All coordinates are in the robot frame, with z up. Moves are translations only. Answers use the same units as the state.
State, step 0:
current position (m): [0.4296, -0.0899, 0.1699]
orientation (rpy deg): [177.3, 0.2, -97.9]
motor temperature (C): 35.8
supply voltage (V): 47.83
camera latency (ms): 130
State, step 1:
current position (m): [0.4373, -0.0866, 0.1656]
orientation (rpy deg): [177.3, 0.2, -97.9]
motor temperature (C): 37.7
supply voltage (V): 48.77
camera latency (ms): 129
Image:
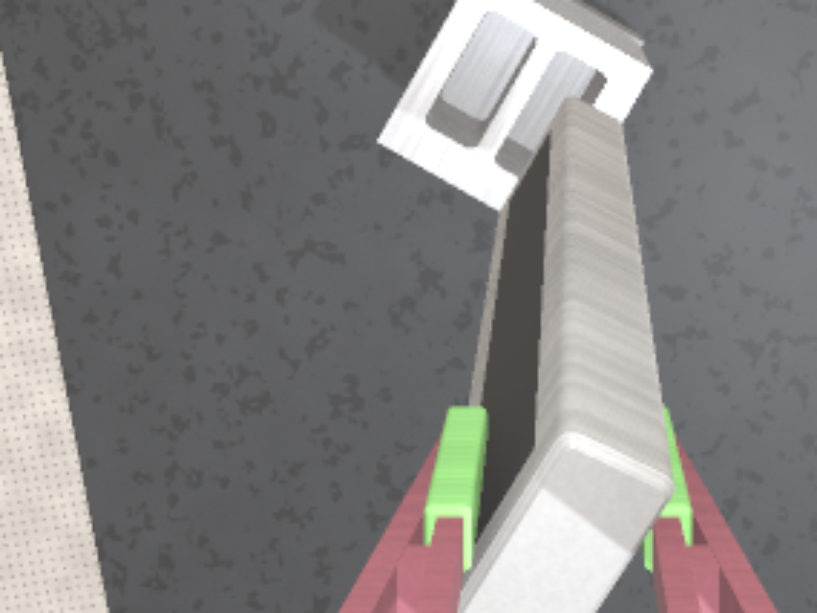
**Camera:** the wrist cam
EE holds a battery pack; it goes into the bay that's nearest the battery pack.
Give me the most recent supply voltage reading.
48.77 V

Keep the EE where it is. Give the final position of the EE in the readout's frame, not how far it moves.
[0.4373, -0.0866, 0.1656]
